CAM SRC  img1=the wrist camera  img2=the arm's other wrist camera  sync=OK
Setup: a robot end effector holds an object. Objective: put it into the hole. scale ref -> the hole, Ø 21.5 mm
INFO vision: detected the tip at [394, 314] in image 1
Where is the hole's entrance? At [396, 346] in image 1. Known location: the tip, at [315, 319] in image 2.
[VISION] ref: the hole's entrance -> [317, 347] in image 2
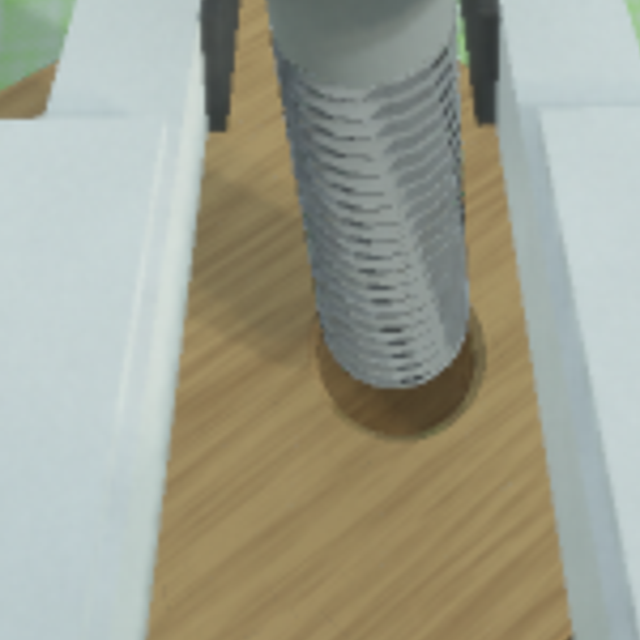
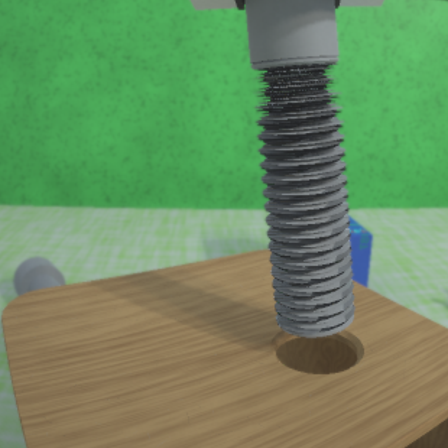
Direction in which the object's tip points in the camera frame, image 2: [0.08, 0.98, 0.20]
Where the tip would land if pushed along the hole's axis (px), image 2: [313, 347]
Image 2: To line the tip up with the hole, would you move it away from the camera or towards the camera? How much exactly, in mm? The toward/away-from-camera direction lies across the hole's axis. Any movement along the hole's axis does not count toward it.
0.1 mm away
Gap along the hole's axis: 8.4 mm
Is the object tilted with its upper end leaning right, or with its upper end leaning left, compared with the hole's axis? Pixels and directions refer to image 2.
Left
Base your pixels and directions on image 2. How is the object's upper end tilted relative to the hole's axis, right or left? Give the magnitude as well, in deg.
8° left
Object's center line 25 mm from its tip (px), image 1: [383, 206]
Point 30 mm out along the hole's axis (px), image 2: [325, 238]
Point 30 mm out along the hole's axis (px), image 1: [416, 223]
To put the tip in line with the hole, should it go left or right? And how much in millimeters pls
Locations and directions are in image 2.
1.0 mm right
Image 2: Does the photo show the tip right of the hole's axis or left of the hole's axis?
Left
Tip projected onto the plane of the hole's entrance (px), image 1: [389, 346]
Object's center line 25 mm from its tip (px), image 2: [308, 224]
